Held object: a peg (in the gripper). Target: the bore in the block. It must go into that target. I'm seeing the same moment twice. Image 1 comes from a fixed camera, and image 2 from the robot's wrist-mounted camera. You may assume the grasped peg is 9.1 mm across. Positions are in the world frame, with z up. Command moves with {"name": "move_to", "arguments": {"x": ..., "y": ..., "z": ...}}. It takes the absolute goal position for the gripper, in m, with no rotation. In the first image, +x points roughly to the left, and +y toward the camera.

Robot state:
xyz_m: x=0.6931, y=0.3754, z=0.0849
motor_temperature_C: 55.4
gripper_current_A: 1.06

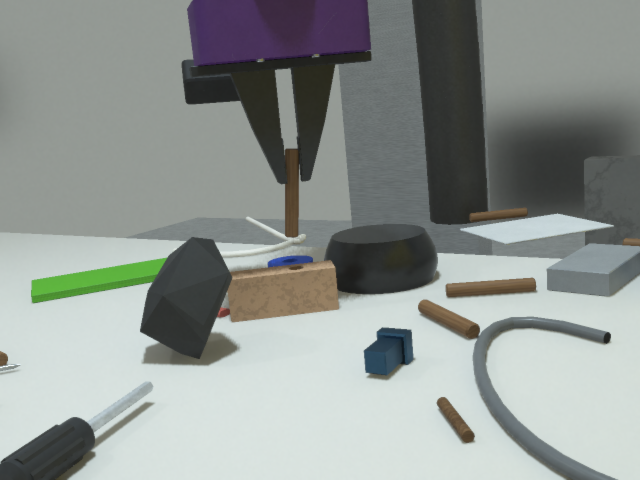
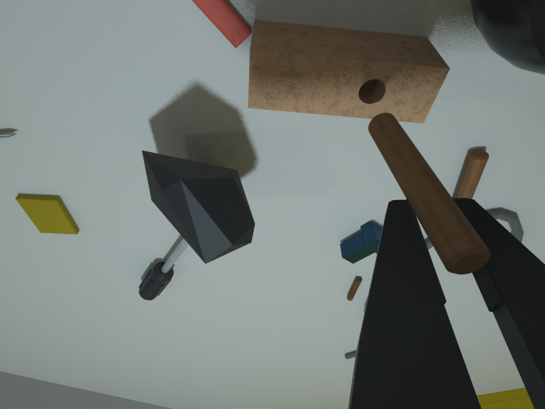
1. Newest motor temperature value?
55.4 C

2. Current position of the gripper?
x=0.6931, y=0.3754, z=0.0849
